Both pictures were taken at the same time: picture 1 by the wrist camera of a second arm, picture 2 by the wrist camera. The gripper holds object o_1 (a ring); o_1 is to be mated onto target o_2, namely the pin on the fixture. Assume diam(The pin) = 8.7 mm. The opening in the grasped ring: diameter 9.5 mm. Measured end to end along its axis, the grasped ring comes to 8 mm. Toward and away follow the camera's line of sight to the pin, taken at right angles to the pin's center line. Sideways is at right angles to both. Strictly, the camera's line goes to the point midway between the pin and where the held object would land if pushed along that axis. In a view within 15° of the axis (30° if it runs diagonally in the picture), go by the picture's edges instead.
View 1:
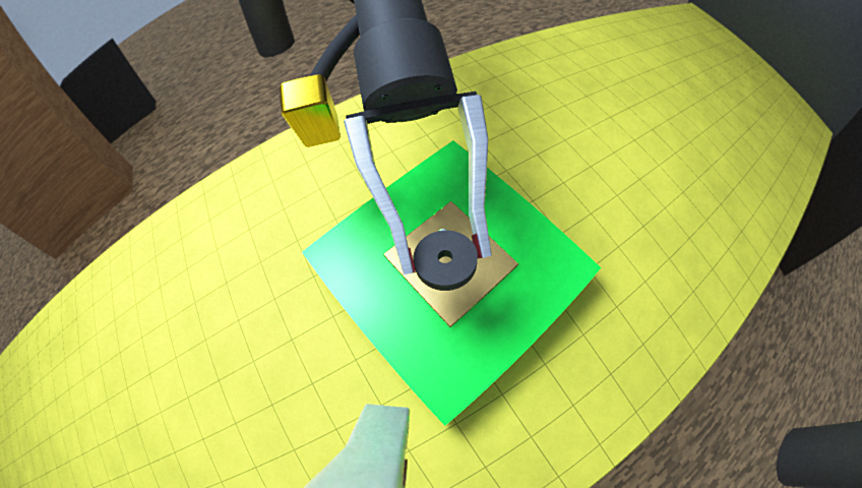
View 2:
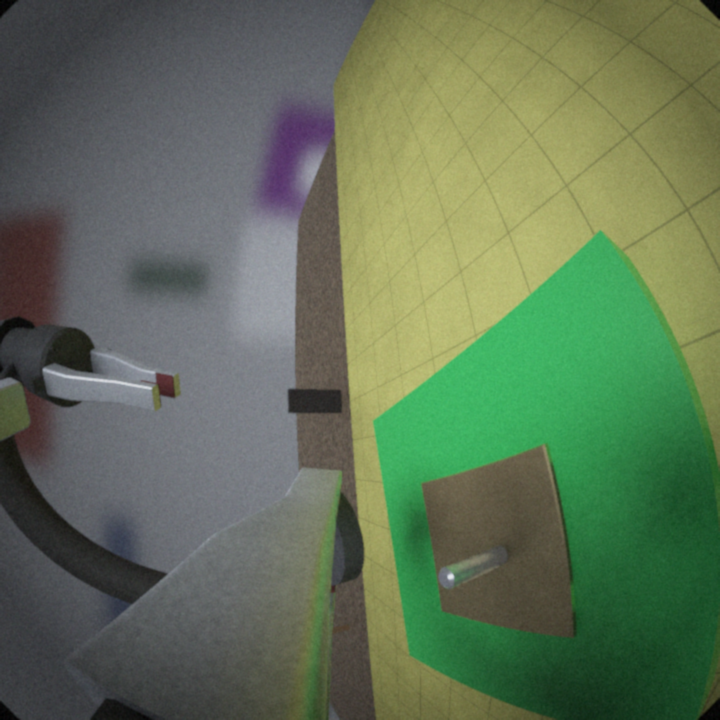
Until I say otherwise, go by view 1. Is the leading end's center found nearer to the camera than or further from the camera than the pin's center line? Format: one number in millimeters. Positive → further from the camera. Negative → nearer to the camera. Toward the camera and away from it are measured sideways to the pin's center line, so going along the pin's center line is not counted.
-35.5

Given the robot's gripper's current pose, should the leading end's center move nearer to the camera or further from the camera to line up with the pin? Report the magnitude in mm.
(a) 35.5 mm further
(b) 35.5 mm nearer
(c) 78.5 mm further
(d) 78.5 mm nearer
a

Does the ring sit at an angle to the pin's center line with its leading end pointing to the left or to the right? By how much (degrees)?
2 degrees right

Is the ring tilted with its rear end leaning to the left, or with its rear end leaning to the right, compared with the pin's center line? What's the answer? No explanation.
left

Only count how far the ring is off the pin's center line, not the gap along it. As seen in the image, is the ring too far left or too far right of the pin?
Too far right

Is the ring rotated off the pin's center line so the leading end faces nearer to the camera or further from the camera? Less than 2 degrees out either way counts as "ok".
nearer

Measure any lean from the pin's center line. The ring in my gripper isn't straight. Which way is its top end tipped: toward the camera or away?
Away from the camera.
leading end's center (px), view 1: (445, 263)
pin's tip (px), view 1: (443, 233)
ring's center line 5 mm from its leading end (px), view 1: (445, 258)
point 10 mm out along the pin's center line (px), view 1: (443, 226)
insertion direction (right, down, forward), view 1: [0.04, 0.43, 0.90]
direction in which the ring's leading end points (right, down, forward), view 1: [0.07, 0.55, 0.83]
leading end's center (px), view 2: (337, 533)
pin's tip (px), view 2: (443, 579)
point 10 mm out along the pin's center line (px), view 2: (420, 587)
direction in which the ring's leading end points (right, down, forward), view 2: [0.85, 0.05, 0.52]
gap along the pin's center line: 27.2 mm
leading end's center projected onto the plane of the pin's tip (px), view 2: (397, 523)
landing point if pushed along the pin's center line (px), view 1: (445, 277)
